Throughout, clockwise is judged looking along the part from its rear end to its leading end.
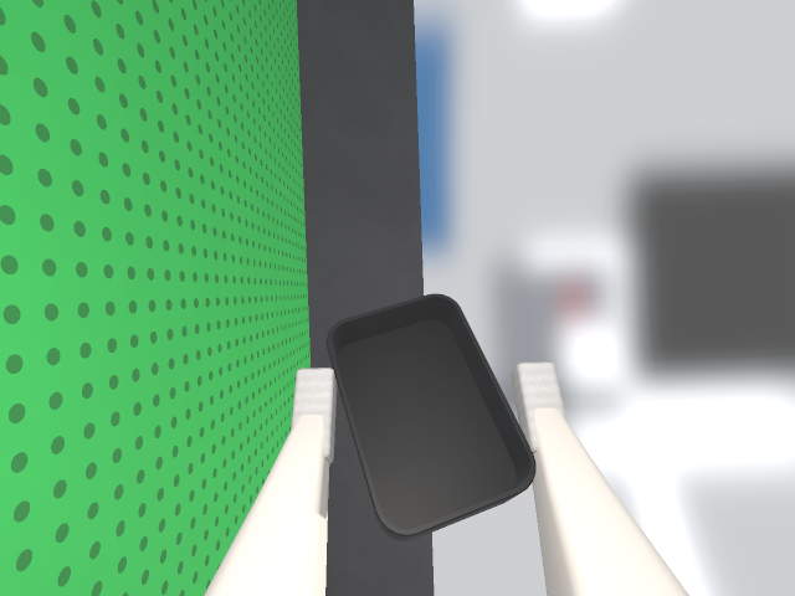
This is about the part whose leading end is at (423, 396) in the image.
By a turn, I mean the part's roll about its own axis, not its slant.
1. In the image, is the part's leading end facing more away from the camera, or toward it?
Toward

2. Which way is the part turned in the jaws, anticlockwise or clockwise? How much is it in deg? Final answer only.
Clockwise, 18°

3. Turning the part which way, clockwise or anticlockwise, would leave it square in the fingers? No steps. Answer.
Anticlockwise
